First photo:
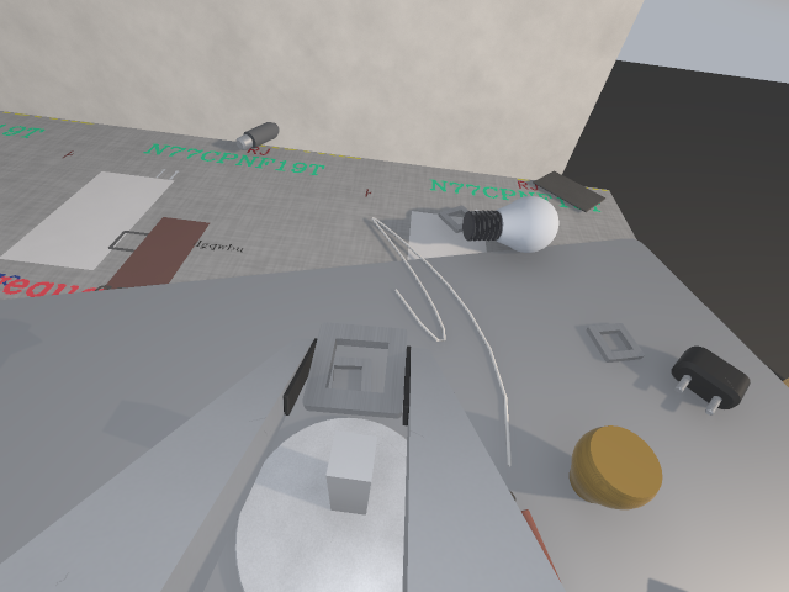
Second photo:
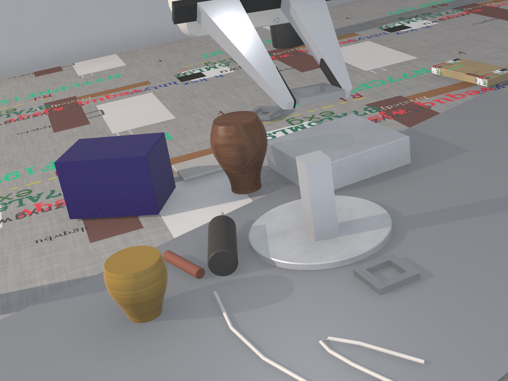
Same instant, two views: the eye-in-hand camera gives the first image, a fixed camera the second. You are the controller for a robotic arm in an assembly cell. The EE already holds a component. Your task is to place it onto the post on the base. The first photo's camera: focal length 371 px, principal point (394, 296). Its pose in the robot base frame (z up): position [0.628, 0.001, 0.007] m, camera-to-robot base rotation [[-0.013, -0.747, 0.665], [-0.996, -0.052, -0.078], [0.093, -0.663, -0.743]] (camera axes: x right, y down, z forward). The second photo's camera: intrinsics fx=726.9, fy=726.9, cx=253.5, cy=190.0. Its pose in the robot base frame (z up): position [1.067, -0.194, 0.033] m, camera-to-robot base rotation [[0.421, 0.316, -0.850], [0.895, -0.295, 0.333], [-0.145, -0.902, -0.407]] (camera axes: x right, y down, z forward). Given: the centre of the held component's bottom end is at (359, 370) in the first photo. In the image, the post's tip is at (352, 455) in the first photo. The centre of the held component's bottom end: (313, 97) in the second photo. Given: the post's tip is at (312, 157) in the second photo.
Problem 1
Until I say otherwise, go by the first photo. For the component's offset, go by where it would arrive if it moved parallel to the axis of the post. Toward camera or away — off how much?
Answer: 12.2 mm away from the camera.
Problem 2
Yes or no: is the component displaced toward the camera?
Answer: No
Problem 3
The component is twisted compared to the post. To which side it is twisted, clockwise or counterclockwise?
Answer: Counterclockwise
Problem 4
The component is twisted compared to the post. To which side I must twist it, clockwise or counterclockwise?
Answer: Clockwise
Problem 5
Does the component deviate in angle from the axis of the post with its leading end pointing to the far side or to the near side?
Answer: Far side
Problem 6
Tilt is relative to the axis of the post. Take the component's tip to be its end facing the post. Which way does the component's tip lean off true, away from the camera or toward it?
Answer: Away
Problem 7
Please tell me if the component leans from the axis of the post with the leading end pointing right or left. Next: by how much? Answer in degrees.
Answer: 4° right
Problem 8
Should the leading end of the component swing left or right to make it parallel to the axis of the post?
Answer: Left
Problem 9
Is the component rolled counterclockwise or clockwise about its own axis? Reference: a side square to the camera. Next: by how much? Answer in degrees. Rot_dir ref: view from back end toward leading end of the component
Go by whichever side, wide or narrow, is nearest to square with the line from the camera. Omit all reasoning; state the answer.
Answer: 13° clockwise
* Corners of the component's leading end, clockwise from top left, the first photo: (323, 329), (407, 335), (401, 419), (303, 410)
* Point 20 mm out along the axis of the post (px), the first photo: (353, 435)
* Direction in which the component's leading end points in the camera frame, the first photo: [-0.03, 0.62, 0.78]
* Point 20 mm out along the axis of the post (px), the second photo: (309, 128)
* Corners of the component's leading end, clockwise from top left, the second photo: (281, 97), (325, 89), (346, 97), (300, 106)
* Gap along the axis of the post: 43.5 mm
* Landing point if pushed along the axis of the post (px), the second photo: (321, 163)
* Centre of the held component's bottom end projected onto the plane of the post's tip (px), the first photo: (356, 424)
